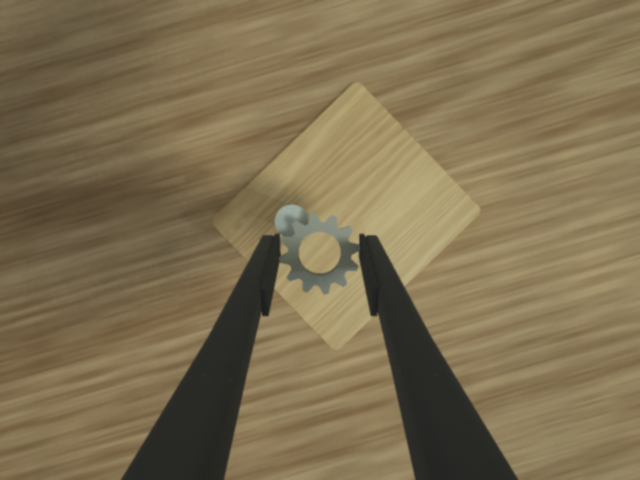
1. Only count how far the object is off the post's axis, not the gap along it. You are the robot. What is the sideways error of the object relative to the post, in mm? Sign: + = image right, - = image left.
+10 mm

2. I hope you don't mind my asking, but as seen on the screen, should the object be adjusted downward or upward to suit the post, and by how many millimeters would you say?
Upward, 11 mm

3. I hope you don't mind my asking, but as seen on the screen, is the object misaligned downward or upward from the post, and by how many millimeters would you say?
Downward, 11 mm
